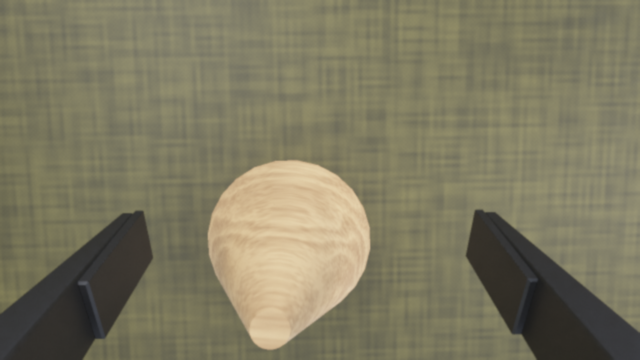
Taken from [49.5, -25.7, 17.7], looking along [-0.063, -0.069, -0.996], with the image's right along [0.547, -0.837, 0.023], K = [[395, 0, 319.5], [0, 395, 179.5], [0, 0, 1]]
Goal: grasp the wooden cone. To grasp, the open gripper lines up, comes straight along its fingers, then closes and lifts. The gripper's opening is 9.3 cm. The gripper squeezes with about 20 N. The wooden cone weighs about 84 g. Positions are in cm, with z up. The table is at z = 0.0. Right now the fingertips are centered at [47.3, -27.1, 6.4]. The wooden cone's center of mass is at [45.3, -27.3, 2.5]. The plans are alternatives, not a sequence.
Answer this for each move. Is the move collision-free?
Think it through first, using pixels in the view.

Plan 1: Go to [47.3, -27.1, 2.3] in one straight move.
Path of the gripper's tip: [310, 233] to [310, 210]
Height above the table: 6.4 cm to 2.3 cm
Nothing is in the way.
Answer: Yes

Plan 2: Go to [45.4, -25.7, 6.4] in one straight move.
Path of the gripper's tip: [310, 233] to [233, 260]
Height above the table: 6.4 cm to 6.4 cm
Nothing is in the way.
Answer: Yes
